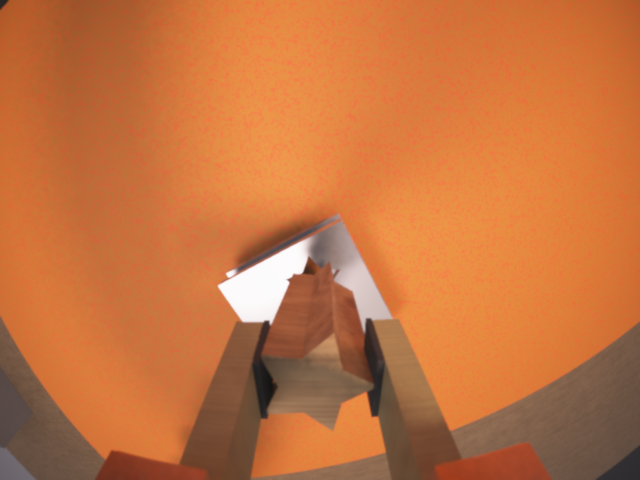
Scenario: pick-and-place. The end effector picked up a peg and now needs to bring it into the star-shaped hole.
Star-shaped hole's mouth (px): (314,282)
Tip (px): (319,291)
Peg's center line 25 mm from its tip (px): (318,307)
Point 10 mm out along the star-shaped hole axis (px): (314,289)
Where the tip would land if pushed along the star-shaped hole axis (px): (319,276)
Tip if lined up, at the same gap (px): (313,298)
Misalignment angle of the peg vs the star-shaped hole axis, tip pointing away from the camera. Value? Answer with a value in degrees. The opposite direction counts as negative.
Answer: 8
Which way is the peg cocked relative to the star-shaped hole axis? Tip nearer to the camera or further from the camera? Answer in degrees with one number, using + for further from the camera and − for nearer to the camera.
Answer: 8
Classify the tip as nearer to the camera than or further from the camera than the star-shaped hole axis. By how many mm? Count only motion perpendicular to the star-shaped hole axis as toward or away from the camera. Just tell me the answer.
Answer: 4.2 mm nearer
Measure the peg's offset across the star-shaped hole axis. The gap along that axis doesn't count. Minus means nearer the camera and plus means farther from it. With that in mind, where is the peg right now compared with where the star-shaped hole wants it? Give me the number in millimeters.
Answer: -4.2 mm
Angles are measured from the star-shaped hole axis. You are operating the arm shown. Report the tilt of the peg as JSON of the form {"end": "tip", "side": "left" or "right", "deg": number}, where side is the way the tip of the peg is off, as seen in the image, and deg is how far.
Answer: {"end": "tip", "side": "right", "deg": 2}
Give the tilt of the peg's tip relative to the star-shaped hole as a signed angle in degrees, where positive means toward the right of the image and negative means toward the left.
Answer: +2°
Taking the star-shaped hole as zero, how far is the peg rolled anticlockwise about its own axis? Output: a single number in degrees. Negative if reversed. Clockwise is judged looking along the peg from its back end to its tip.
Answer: -28
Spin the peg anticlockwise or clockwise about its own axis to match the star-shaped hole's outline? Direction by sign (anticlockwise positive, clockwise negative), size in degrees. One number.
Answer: 28
